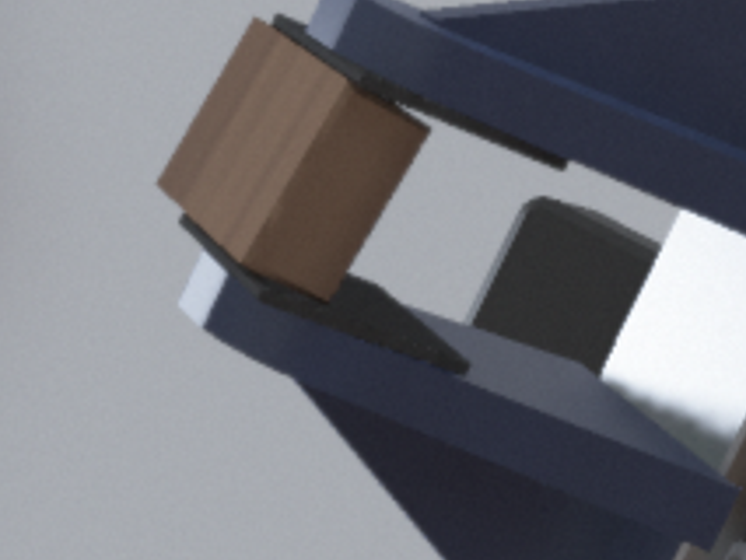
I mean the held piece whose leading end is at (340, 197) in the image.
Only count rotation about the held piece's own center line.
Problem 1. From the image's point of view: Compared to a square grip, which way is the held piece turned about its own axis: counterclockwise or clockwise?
clockwise
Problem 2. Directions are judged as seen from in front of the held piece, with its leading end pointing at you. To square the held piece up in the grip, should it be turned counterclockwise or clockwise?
counterclockwise
